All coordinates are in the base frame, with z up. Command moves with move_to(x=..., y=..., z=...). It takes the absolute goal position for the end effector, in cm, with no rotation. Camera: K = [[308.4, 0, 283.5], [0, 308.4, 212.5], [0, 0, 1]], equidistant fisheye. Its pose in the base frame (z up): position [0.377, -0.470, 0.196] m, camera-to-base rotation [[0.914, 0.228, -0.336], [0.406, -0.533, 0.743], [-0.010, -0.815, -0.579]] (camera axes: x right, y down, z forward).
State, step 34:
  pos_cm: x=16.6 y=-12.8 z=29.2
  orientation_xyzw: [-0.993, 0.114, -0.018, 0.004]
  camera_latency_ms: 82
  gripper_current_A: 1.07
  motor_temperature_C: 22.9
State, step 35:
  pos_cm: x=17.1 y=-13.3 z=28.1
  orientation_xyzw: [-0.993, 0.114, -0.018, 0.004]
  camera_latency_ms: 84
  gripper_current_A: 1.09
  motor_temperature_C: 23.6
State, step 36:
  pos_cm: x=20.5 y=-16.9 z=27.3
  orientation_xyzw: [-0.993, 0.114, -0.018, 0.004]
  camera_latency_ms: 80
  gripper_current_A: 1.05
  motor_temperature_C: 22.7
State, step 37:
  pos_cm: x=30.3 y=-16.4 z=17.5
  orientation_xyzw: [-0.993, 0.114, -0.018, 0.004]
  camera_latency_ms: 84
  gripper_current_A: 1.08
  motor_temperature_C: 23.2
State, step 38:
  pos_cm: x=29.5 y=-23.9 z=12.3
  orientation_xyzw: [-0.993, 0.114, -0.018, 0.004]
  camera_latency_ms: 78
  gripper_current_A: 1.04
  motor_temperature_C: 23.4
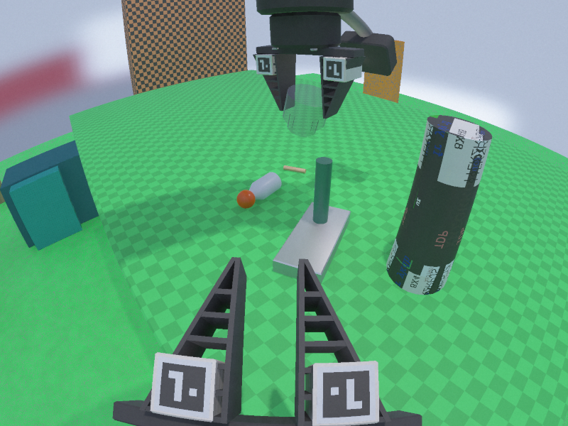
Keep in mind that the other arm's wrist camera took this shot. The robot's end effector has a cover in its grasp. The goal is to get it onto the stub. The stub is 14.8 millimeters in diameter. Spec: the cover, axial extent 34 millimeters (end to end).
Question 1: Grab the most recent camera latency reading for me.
78 ms

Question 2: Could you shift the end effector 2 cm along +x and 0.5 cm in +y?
move_to(x=31.5, y=-23.4, z=12.3)

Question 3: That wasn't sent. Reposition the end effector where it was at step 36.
move_to(x=20.5, y=-16.9, z=27.3)
